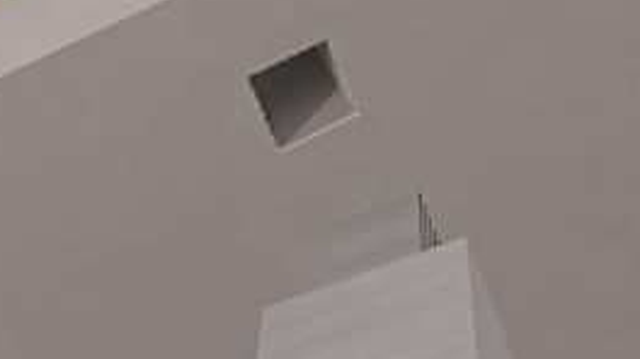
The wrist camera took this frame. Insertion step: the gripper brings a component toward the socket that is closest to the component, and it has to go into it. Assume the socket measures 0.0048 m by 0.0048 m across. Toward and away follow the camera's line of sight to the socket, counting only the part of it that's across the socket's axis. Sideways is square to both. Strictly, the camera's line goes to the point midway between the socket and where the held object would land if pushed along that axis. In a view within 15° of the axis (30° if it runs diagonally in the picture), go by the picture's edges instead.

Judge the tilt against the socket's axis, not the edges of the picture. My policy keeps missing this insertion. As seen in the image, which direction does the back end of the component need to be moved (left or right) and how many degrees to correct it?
Right, 14.3 degrees
